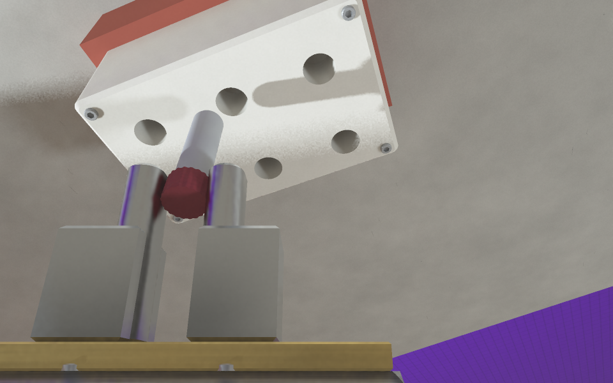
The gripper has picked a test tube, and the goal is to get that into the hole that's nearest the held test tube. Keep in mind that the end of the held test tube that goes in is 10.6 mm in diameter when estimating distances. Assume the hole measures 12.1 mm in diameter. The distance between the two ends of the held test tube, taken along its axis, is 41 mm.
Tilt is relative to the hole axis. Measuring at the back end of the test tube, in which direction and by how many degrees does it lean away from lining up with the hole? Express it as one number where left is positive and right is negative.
+5°
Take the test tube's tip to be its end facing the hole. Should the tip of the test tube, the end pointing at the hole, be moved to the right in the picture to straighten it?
No
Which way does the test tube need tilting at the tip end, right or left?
Left
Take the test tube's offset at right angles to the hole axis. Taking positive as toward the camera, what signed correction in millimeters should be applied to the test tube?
+2.1 mm
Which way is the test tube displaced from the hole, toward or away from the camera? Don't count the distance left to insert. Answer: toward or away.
away
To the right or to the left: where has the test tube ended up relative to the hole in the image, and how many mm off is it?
To the left, 7.4 mm
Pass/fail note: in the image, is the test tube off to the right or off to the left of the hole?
Off to the left
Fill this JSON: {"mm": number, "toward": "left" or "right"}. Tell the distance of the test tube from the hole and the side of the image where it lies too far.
{"mm": 7.4, "toward": "left"}
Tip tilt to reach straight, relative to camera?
3° away from the camera.
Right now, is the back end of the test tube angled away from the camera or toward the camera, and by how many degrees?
Away from the camera, 3 degrees
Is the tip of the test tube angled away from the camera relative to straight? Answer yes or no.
no
